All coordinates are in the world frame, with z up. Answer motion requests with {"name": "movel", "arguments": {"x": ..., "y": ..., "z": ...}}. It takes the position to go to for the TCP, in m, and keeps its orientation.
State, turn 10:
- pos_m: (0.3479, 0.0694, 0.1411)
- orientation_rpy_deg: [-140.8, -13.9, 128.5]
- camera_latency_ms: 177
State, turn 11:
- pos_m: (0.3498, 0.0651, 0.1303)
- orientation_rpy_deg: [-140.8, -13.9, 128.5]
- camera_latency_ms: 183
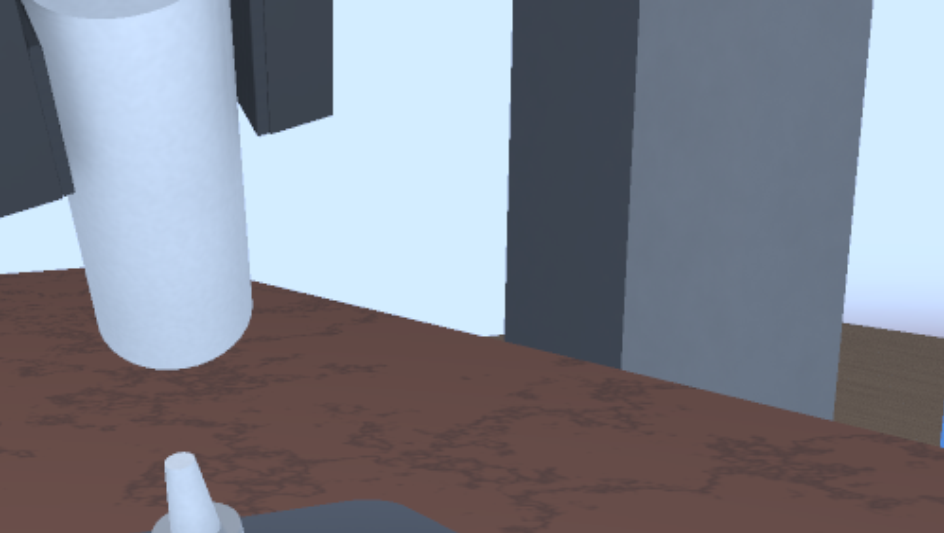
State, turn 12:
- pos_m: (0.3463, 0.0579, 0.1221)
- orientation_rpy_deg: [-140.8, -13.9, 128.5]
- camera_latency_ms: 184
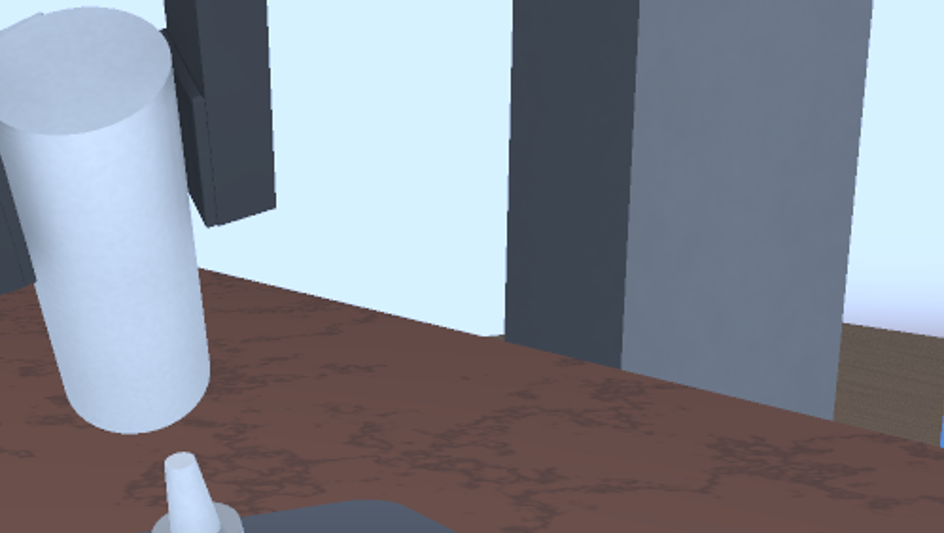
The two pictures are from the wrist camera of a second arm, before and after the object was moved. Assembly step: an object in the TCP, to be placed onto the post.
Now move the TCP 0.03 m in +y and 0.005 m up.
{"name": "movel", "arguments": {"x": 0.3463, "y": 0.0879, "z": 0.1271}}
